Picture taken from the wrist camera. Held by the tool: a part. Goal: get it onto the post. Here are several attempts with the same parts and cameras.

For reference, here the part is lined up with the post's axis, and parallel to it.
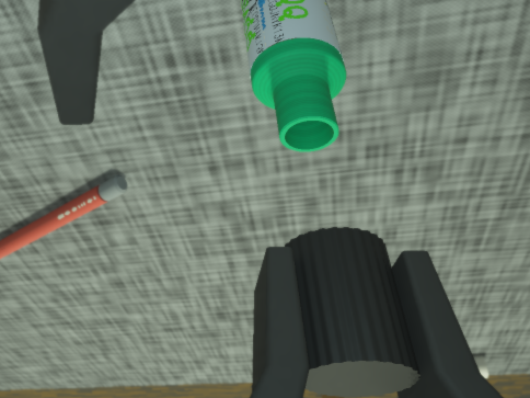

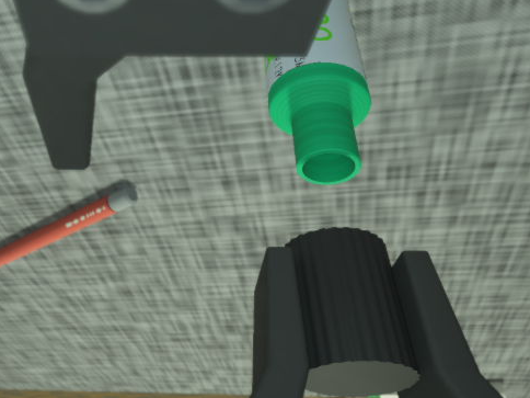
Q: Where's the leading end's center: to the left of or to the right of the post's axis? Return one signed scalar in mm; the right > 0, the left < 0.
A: -1.5
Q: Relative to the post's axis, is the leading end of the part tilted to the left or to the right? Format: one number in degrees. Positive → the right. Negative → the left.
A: -2.6
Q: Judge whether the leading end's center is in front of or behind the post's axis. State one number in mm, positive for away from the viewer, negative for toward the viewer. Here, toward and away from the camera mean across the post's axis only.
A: +1.6
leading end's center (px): [332, 252]
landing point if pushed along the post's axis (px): [320, 173]

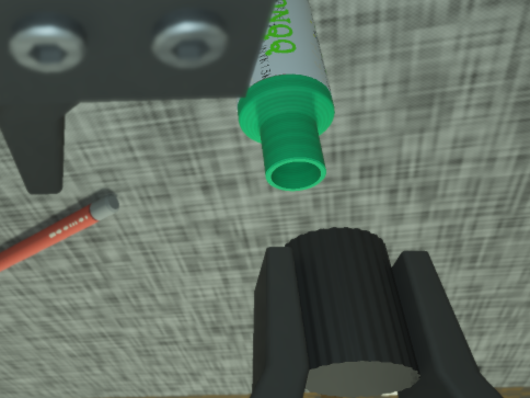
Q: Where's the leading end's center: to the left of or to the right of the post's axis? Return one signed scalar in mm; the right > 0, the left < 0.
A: +3.8
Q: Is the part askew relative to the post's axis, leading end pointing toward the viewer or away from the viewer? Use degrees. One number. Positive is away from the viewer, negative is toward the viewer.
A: -0.1
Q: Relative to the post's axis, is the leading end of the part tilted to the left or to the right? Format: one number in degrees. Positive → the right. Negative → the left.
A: 0.0
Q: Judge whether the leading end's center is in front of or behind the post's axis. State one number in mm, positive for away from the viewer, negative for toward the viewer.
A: -2.2
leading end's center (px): [332, 252]
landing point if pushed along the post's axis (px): [315, 166]

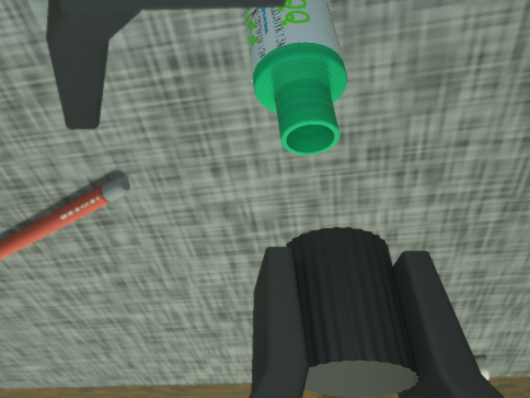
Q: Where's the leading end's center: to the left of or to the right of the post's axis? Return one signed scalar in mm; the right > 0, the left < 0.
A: +0.4
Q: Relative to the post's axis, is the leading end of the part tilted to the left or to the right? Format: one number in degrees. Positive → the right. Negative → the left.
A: +1.2
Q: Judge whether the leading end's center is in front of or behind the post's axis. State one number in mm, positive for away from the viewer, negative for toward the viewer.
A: -1.8
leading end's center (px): [334, 252]
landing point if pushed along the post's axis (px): [311, 133]

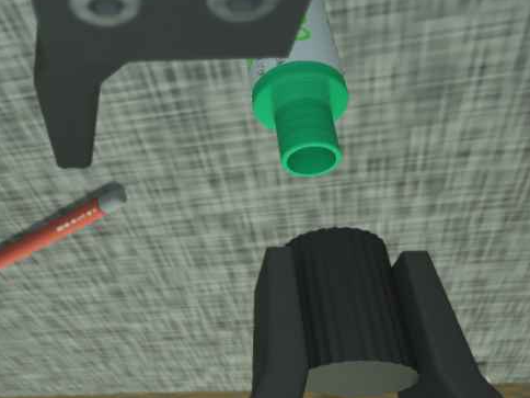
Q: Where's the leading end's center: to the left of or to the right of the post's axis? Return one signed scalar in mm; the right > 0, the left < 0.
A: +0.5
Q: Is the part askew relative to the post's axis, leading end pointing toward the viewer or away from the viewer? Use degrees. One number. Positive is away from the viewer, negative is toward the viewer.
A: 0.0
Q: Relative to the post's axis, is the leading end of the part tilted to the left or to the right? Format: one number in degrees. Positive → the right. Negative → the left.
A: +0.1
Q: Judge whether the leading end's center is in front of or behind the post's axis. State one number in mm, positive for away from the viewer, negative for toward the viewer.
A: -2.0
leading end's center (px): [332, 252]
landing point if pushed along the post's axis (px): [313, 154]

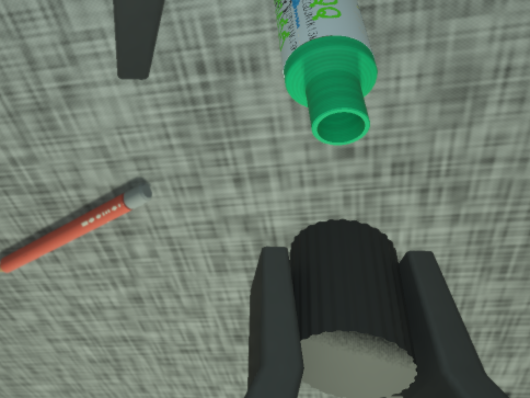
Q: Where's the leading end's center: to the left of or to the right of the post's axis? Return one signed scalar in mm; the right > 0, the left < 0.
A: -4.0
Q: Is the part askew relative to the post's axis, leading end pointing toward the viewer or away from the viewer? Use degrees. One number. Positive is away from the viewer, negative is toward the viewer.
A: +10.4
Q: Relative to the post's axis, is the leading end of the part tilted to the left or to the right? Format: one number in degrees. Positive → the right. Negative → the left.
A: +3.8
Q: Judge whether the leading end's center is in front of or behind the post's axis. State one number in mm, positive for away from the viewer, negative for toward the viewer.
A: -1.5
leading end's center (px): [342, 254]
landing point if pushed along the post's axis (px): [319, 126]

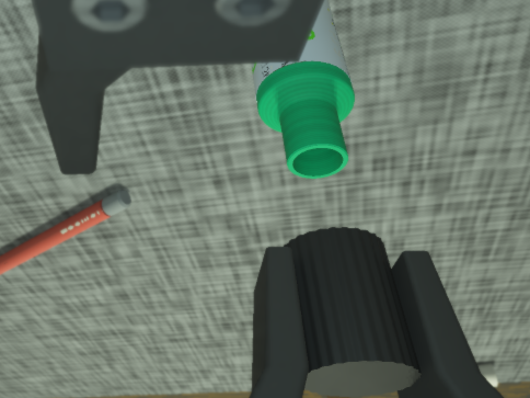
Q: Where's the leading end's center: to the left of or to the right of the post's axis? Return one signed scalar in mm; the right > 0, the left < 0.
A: -0.9
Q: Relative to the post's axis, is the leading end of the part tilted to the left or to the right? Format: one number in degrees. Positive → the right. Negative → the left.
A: -0.9
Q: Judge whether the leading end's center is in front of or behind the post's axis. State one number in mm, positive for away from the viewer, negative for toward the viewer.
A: -1.4
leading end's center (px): [330, 252]
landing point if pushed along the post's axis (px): [312, 158]

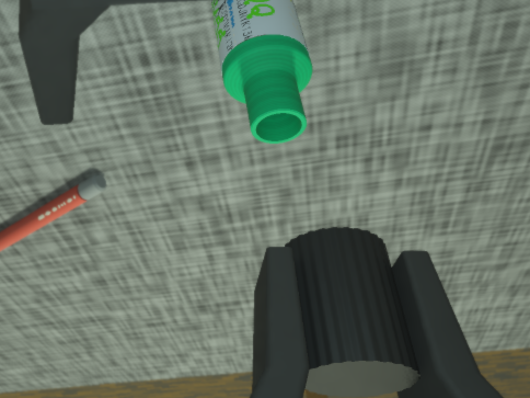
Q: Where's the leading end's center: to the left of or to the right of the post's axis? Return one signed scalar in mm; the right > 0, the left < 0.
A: +4.2
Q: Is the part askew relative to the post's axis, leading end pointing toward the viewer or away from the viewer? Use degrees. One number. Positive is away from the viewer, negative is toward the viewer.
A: +1.0
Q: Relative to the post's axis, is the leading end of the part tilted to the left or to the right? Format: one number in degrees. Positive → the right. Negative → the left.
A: +2.8
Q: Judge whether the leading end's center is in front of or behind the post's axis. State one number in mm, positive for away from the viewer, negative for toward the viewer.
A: -2.0
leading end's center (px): [332, 252]
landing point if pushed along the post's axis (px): [298, 117]
